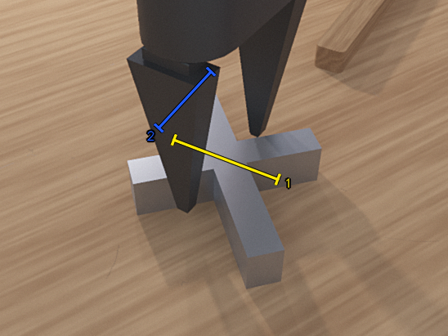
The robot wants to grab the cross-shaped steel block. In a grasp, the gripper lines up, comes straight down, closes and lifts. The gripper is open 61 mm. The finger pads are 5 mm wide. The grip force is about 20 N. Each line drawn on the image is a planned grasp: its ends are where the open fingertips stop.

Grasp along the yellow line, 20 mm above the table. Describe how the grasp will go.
It's held firmly, and lifts cleanly.
